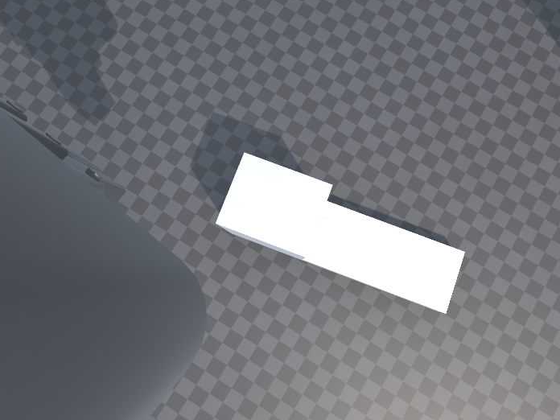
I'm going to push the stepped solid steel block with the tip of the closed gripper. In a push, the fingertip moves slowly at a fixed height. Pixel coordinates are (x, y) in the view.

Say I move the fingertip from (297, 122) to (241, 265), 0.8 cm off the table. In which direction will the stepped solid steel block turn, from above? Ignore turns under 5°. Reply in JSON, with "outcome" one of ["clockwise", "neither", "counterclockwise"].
{"outcome": "counterclockwise"}
